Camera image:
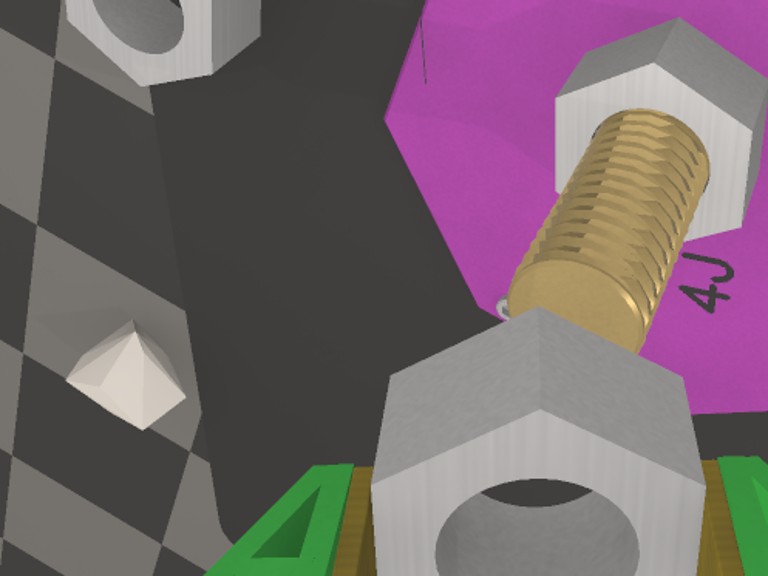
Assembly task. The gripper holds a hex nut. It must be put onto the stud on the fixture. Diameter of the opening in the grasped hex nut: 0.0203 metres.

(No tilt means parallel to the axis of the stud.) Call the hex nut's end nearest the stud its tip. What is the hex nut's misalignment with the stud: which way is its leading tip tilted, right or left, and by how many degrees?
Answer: Left, 17 degrees
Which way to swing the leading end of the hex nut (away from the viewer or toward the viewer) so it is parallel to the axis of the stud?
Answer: Toward
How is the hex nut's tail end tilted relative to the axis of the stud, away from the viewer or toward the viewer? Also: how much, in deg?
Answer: Toward, 14°
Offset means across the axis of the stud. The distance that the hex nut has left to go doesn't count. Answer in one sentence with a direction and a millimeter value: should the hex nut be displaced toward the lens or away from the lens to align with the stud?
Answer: It should be displaced 4 mm away from the lens.
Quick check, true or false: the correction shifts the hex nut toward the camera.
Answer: False
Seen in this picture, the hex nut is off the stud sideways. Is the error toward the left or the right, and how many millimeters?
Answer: Toward the right, 2 mm
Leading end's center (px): x=535, y=440
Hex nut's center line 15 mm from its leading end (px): x=537, y=541
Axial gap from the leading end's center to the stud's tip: 23 mm
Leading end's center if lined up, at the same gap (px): x=510, y=450
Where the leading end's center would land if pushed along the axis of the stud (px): x=595, y=309
